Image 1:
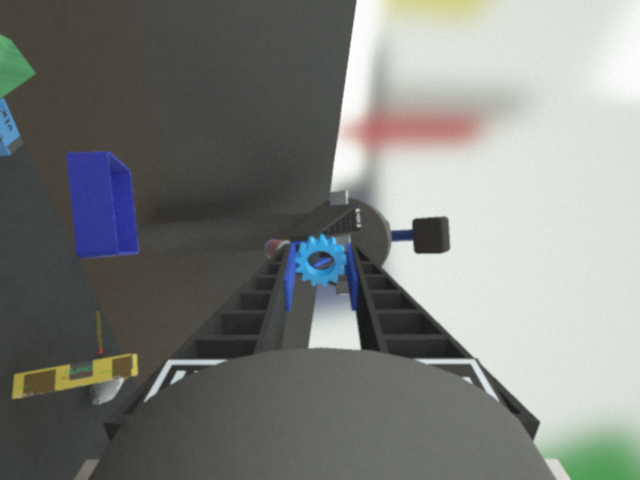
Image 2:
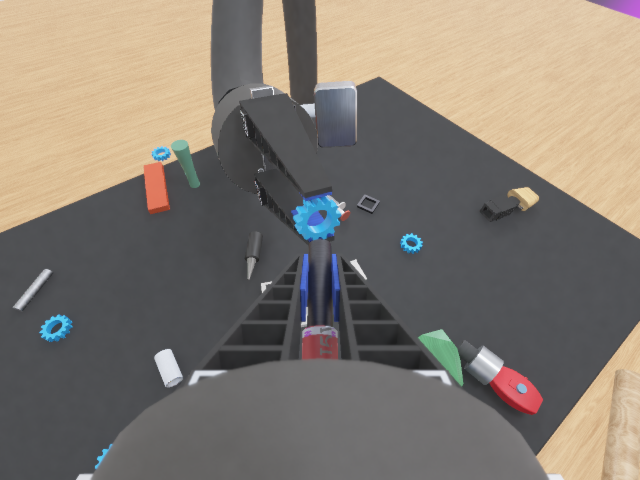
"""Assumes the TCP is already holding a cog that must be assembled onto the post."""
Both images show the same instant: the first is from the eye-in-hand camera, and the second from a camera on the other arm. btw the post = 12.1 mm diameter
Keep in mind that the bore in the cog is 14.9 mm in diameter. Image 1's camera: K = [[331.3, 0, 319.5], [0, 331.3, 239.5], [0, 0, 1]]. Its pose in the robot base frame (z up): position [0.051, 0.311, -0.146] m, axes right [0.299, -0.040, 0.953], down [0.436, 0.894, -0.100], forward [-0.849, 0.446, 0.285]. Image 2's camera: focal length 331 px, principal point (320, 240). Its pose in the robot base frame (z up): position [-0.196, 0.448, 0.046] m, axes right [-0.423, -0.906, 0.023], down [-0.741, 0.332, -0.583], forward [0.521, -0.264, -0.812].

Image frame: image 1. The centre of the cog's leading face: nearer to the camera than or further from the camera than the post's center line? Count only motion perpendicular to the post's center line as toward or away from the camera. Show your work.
Image 1: leading end at (320, 257), post at (309, 256)
Image 2: leading end at (319, 221), post at (320, 245)
Let g be the gap along the axis, d the offset away from image 1's camera, and s the offset downward in image 1
s ≈ -0.3 mm
In image 1 it looks 6.0 mm out along the axis: 0.31 g + 0.95 d = 6.0
In image 2 it looks 13.2 mm out along the axis: 0.85 g + 0.51 d - 0.14 s = 13.2
Solving: g = 14.5 mm, d = 1.6 mm
=> further
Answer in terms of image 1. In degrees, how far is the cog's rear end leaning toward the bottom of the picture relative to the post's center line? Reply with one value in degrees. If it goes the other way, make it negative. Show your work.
Leading end at (320, 257)
10 mm back along its center line: (320, 266)
If it were straight, that would be at (327, 258)
The difference has a component of 8.8 px toward the bottom of the picture
At about 2.02 px/mm, that's 8.8 / 2.02 = 4.4 mm
Its rear end leans asin(4.4 / 10) = 26° that way, so its leading end points toward the top of the picture
=> +26
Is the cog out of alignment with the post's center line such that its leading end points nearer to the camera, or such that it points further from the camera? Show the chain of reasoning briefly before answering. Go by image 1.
Leading end at (320, 257)
10 mm back along its center line: (320, 266)
If it were straight, that would be at (327, 258)
The difference has a component of 4.4 px nearer to the camera
At about 1.88 px/mm, that's 4.4 / 1.88 = 2.3 mm
Its rear end leans asin(2.3 / 10) = 13° that way, so its leading end points further from the camera
=> further
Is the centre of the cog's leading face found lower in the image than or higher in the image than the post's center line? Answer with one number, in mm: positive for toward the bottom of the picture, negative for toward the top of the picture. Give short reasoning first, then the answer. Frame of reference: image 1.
Leading end at (320, 257), post at (309, 256)
Gap along the axis ≈ 14.5 mm
Pushed straight on, it lands at (311, 256)
Its miss has a component of 0.6 px toward the top of the picture
Scale that way ≈ 1.77 px/mm
Offset = 0.6 / 1.77 = 0.3 mm
=> -0.3
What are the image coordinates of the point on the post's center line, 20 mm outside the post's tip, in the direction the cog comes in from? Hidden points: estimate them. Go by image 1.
(321, 258)
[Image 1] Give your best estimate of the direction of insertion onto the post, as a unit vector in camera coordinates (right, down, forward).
[-0.34, -0.01, 0.94]
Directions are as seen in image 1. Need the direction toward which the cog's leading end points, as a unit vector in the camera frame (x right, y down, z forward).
[0.00, -0.40, 0.92]
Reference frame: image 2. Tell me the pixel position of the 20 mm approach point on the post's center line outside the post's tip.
(320, 215)
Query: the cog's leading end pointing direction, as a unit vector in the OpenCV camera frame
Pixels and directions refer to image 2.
[0.36, 0.55, -0.76]
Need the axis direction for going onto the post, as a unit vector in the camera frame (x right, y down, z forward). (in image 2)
[0.00, 0.84, -0.54]
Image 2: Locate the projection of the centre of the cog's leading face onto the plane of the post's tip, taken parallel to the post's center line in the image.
(319, 243)
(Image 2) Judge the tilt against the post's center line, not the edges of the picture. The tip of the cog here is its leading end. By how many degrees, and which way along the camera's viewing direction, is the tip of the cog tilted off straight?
21° toward the camera
